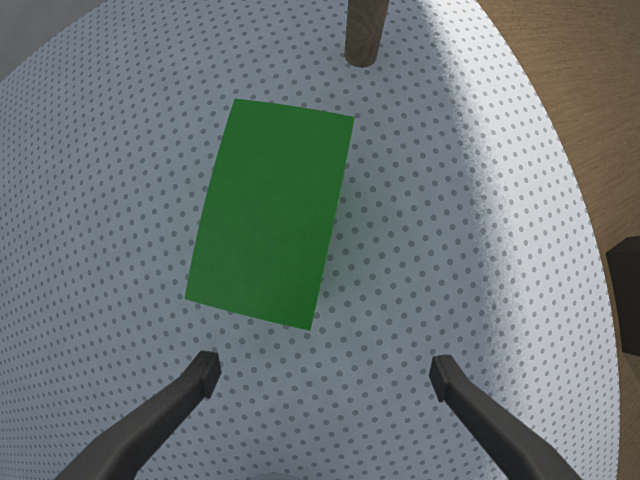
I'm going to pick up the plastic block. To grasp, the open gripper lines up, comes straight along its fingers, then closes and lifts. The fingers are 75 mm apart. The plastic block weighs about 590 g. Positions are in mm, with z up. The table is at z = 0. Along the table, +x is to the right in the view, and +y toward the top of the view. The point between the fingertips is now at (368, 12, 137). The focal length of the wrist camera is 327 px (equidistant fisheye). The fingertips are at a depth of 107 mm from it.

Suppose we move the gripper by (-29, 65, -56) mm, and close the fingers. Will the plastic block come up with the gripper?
Yes

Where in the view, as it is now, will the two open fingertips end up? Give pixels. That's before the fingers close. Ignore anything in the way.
(203, 208) and (342, 208)

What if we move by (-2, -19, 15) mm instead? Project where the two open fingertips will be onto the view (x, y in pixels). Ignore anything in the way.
(204, 424) and (432, 430)

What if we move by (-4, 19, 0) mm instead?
(208, 311) and (422, 315)

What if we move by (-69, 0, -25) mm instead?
(109, 332) and (250, 349)

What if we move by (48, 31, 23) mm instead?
(365, 281) and (580, 276)

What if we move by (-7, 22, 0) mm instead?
(199, 302) and (413, 307)

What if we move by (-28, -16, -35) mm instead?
(191, 367) and (347, 377)

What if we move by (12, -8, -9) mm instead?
(257, 377) and (450, 375)
